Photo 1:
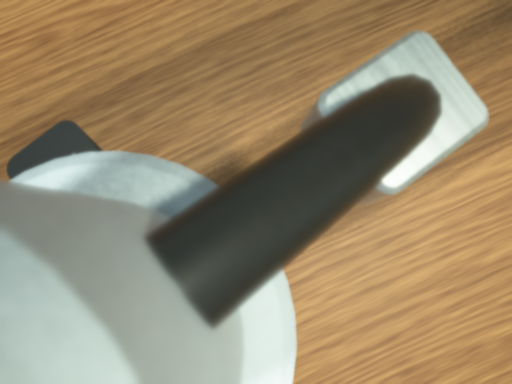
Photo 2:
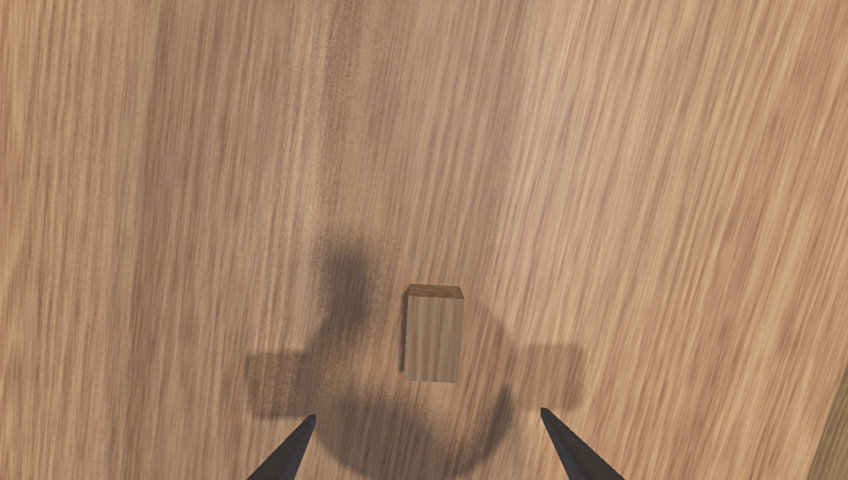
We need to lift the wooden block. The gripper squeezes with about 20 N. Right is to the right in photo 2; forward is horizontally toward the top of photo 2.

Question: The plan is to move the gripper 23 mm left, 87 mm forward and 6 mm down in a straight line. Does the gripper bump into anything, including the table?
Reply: No
